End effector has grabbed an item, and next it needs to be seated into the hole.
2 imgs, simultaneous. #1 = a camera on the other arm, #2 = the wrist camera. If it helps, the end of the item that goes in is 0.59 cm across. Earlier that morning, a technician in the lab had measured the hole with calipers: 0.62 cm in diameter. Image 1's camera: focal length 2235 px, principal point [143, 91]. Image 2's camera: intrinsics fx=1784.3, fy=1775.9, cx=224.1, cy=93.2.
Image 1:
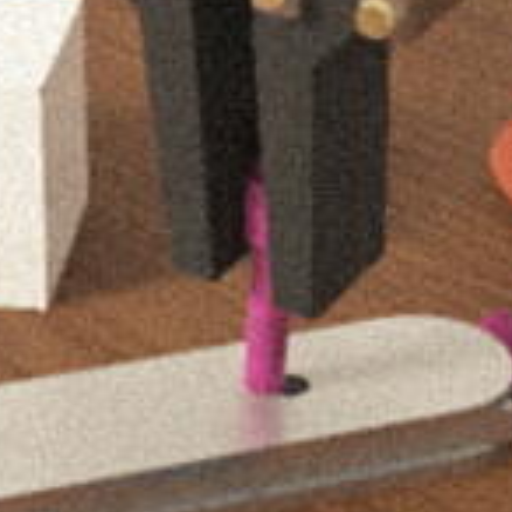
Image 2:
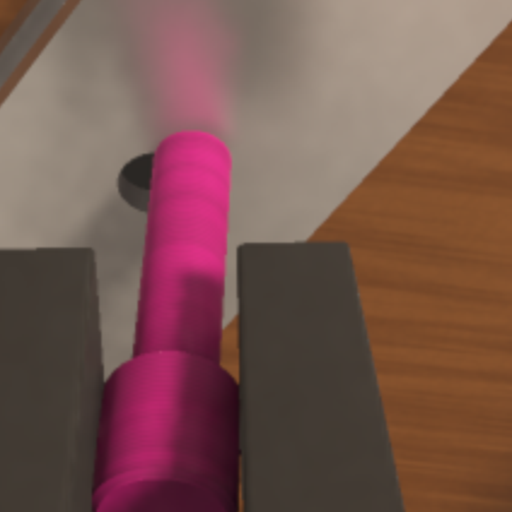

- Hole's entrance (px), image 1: [289, 385]
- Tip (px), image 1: [263, 384]
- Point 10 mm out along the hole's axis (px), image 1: [290, 323]
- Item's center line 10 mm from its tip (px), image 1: [268, 324]
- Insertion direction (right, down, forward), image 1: [0.01, 0.91, 0.41]
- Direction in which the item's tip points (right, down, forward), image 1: [-0.05, 0.90, 0.44]
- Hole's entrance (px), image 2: [157, 183]
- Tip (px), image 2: [192, 160]
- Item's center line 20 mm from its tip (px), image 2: [176, 351]
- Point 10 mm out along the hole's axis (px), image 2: [157, 271]
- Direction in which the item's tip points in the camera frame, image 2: [0.04, -0.62, 0.79]
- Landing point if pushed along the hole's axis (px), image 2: [192, 157]
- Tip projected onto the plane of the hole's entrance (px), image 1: [263, 386]

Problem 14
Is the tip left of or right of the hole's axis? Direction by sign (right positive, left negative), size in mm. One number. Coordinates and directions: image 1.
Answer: -3.7

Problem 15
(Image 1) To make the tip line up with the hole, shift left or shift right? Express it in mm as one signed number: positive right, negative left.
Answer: 3.7

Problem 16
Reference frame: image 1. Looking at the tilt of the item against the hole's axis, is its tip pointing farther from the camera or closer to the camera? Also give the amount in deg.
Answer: 1° farther

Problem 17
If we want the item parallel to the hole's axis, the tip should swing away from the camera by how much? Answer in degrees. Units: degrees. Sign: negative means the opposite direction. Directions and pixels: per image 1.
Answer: -1

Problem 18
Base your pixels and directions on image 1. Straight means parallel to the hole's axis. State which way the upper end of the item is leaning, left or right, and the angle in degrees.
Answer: Right, 4 degrees

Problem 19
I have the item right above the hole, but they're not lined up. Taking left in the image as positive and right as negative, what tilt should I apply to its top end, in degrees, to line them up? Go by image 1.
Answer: 4°

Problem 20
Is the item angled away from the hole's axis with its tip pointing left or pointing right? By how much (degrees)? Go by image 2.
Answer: 4° right
